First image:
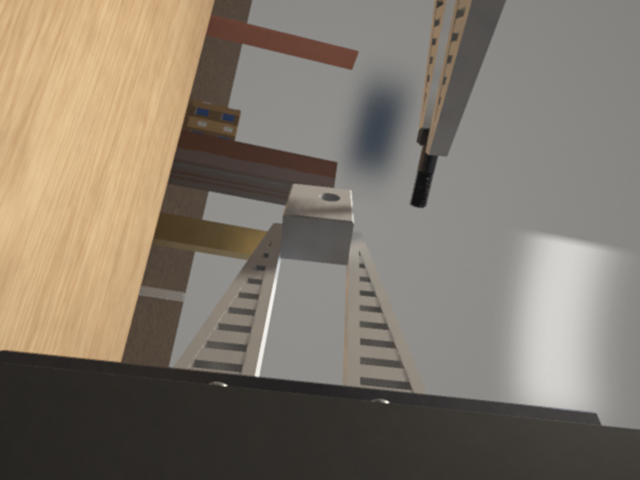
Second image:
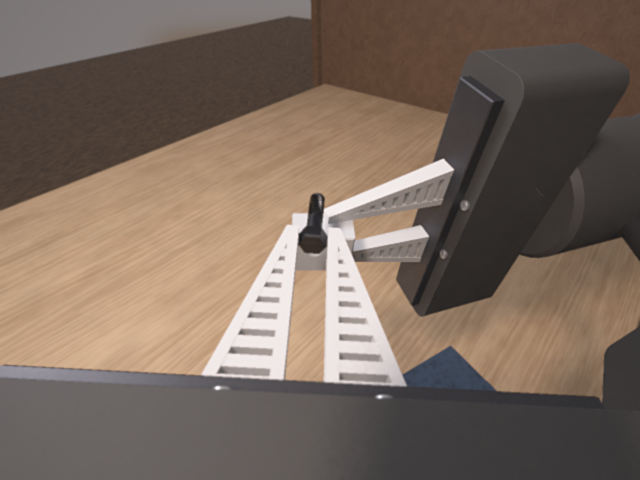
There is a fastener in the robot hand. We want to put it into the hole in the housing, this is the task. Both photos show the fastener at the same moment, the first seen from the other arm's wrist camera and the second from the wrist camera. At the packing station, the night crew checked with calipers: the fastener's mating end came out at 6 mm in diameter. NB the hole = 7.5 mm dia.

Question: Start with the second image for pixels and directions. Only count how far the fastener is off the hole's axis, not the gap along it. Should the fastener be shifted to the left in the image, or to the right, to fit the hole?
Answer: It should be shifted to the left.

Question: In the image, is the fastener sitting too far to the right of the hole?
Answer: Yes

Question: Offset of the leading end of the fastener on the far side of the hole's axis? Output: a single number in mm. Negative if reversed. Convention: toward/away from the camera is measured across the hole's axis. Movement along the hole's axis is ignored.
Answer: -31.0

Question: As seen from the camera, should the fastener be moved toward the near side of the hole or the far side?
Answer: far

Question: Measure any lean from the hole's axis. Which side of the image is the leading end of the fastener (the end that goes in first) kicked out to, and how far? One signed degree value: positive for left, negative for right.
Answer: -6°

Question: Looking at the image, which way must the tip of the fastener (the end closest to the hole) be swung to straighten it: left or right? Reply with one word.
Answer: left
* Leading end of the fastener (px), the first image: (417, 205)
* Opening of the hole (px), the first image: (329, 197)
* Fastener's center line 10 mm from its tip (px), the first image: (424, 177)
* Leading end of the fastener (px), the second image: (317, 198)
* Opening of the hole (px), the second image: (314, 251)
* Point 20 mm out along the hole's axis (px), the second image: (315, 286)
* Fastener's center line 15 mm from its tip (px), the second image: (314, 224)
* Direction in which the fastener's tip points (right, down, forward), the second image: [0.07, -0.70, 0.71]
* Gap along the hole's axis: 0.4 mm
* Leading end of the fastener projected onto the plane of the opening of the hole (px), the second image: (317, 197)
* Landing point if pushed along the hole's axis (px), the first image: (417, 206)
